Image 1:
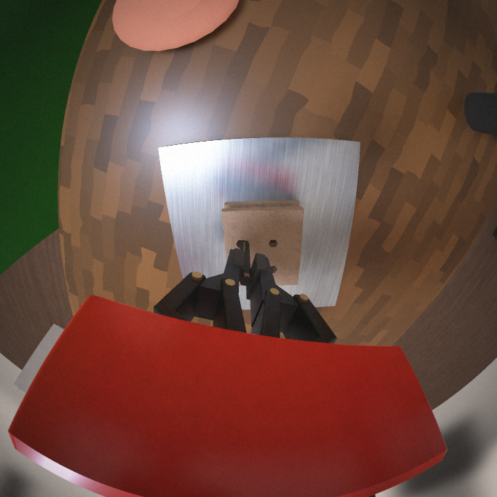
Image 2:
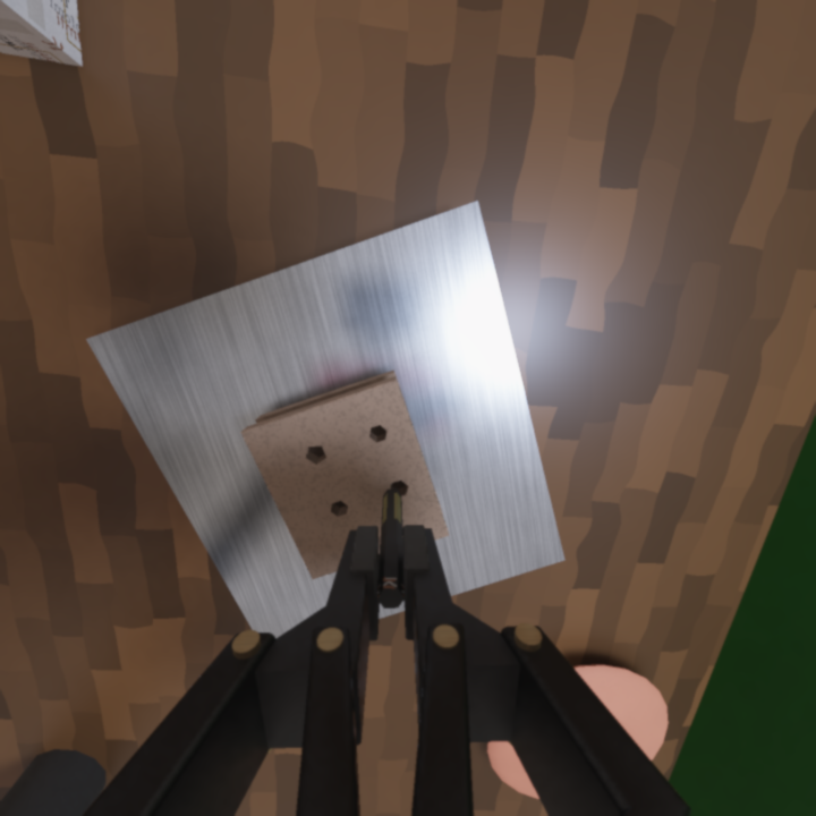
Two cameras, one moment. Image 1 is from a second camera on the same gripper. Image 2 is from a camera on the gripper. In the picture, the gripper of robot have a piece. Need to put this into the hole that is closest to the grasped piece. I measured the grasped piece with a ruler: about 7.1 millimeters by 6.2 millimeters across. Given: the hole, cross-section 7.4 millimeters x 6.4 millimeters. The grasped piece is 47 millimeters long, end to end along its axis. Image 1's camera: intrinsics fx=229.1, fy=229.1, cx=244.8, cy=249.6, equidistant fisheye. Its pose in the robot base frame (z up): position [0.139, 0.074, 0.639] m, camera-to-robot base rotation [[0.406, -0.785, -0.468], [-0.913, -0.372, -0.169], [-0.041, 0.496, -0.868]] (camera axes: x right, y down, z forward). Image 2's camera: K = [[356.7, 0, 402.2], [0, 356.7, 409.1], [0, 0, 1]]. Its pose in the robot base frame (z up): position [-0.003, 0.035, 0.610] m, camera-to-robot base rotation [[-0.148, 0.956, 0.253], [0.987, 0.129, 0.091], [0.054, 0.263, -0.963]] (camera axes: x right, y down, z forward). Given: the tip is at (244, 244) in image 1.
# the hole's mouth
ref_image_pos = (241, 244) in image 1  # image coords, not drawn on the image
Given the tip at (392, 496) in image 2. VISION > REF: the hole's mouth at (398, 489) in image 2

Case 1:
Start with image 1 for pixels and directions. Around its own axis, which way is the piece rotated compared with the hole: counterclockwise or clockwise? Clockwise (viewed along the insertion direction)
Clockwise
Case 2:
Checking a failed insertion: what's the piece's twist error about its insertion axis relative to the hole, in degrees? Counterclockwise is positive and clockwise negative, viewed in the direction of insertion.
-18°
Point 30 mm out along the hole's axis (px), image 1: (238, 266)
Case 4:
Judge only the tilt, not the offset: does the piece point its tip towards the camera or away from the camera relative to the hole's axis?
Away
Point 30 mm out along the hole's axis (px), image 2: (403, 537)
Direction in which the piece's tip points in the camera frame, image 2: [-0.02, -0.31, 0.95]
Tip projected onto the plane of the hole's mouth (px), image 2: (392, 493)
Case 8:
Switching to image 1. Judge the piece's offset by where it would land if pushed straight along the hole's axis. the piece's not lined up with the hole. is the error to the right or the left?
to the right
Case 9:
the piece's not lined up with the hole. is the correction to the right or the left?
to the left
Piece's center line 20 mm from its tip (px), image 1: (244, 257)
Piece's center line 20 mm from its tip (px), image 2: (391, 529)
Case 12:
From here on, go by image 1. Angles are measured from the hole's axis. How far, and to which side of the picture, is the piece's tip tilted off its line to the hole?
2° to the left
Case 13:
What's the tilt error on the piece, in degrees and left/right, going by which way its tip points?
2° left
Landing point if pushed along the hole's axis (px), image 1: (244, 243)
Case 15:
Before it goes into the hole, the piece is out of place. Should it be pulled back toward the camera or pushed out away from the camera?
Pushed out
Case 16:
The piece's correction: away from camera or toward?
Away from the camera.
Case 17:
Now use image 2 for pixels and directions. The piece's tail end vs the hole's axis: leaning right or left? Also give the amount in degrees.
2° left
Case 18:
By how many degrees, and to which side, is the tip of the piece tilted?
2° to the right
